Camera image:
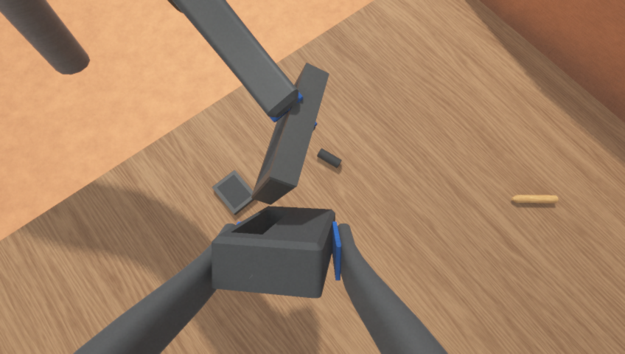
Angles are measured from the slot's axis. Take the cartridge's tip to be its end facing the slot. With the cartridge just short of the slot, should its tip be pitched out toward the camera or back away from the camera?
Back away from the camera

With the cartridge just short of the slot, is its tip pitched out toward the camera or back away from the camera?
Out toward the camera

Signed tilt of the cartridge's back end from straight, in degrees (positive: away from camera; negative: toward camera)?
+23°

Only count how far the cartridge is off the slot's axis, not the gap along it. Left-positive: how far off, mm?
-1.9 mm

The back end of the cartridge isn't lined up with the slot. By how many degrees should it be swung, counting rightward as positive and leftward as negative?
-16°

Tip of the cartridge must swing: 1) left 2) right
2

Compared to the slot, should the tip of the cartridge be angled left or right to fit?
Right.
